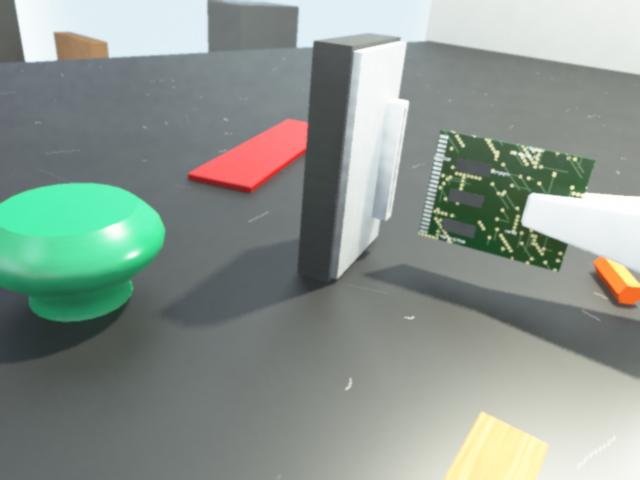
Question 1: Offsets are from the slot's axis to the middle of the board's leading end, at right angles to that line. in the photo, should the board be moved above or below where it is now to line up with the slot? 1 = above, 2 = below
1

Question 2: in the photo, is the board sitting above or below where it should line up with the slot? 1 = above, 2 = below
2

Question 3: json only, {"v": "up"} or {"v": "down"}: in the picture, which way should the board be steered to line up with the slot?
{"v": "up"}

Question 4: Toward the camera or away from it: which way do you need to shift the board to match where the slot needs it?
Toward
